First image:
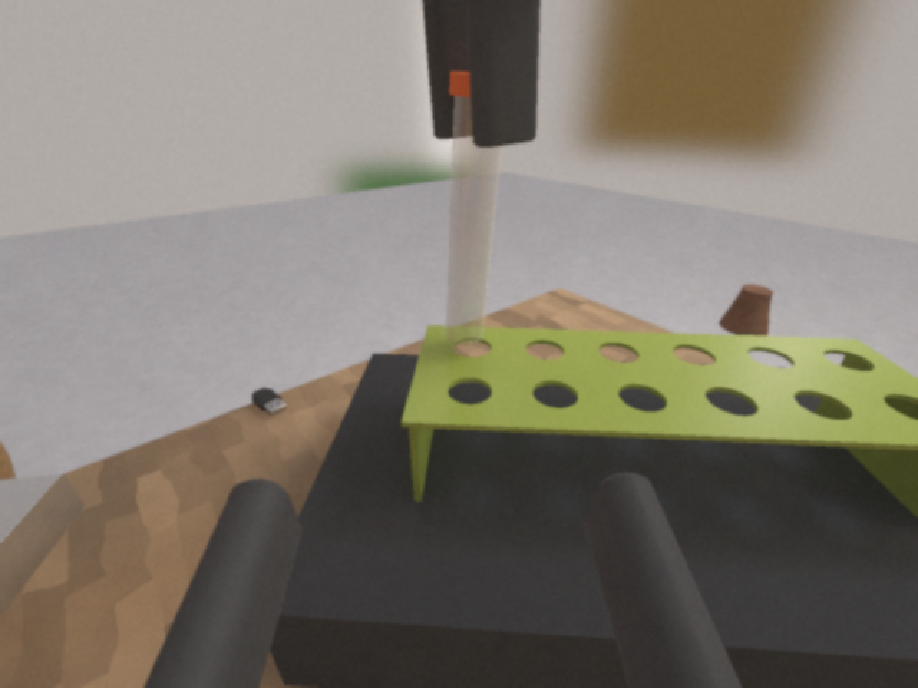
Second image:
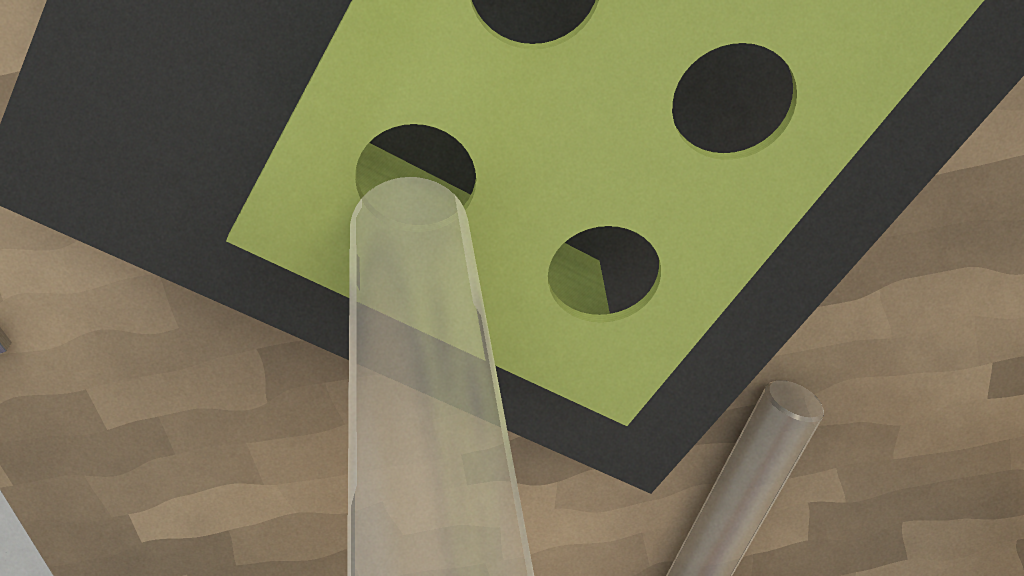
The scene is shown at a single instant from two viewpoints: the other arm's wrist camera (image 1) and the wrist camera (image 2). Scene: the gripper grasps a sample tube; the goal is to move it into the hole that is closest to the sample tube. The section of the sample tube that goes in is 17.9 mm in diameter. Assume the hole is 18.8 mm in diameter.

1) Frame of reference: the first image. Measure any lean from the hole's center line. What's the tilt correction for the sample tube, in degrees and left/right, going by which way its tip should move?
3° right
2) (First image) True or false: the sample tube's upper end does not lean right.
false
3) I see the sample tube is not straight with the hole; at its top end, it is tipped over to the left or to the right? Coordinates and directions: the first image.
It is tipped to the right.
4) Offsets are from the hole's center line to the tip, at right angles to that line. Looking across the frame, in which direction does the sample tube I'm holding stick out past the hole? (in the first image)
To the left.
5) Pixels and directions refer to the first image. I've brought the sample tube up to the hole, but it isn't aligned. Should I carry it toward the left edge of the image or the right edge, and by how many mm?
The right edge, 4.3 mm
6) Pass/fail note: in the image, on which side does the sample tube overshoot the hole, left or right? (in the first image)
Left
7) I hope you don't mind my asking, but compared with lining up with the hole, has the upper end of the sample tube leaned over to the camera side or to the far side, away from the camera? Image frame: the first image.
Camera side
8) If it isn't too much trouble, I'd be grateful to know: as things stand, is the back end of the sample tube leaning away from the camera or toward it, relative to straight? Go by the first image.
Toward
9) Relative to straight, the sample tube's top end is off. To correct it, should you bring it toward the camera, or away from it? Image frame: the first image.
away
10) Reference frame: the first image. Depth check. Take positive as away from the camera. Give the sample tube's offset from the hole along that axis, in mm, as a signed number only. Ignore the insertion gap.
-1.4
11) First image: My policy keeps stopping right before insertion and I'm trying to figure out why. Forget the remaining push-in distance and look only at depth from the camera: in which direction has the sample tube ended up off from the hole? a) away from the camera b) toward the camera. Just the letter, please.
b
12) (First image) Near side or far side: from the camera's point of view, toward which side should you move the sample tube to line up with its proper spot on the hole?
Far side
